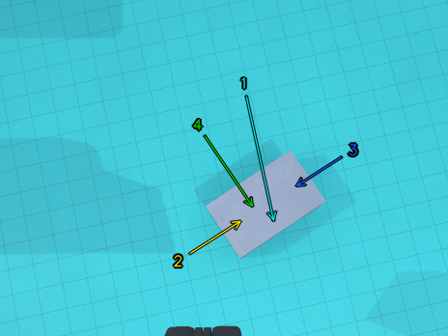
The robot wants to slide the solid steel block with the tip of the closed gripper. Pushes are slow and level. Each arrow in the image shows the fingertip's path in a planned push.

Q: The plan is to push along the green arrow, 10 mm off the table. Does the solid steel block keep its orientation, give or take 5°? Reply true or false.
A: false
